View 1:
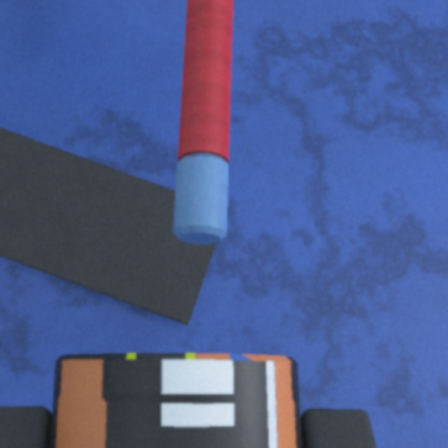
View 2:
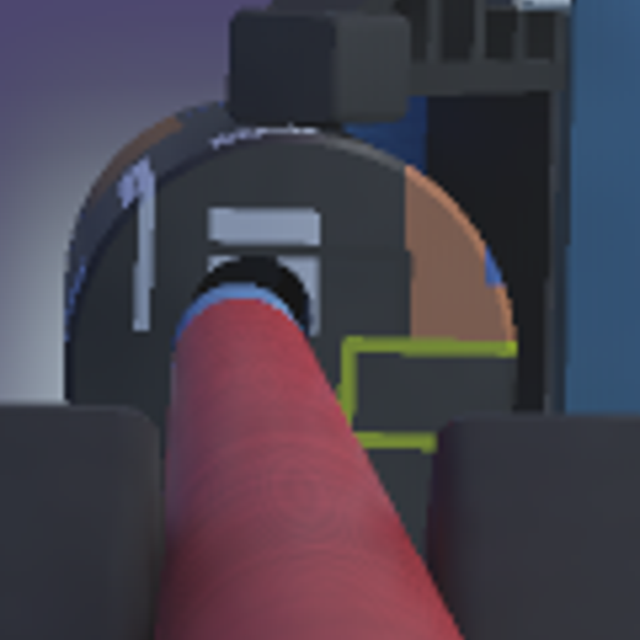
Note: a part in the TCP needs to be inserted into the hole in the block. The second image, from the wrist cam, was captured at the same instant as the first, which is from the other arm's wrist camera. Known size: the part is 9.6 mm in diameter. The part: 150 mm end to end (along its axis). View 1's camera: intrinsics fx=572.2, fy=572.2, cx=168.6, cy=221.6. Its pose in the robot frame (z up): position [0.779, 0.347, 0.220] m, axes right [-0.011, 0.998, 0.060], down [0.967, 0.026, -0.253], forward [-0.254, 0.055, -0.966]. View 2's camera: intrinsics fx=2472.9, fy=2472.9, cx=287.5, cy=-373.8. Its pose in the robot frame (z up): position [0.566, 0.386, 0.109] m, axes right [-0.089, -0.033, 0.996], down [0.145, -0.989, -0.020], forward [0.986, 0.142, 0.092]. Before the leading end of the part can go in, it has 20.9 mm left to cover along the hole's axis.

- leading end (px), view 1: [199, 238]
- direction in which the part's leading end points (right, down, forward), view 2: [-0.04, 0.19, 0.98]
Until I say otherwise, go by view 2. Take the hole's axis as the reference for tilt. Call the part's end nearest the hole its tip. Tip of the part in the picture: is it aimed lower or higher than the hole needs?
lower
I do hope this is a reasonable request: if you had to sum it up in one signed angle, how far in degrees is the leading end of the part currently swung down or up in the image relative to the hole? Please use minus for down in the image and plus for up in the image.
-3°
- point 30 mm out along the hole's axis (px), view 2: [281, 375]
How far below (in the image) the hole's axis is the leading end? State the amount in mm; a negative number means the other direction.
-0.5
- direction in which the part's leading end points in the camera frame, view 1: [-0.06, 0.95, -0.30]
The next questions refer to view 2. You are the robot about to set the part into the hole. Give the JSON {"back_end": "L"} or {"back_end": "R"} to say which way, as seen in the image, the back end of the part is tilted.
{"back_end": "L"}
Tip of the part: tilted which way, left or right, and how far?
3° to the right
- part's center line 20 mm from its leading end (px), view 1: [204, 137]
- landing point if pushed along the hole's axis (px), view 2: [220, 312]
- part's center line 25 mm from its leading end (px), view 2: [245, 385]
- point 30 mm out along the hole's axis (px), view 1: [197, 185]
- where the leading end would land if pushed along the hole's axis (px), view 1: [200, 358]
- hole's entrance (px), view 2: [251, 318]
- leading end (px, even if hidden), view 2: [237, 349]
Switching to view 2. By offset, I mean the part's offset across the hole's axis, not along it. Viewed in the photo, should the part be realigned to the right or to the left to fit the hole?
Right
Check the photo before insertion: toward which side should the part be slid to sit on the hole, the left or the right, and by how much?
The right, 2.5 mm
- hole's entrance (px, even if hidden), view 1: [198, 357]
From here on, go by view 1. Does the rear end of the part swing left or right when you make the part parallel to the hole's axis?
left
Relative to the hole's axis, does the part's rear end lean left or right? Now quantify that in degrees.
3 degrees right
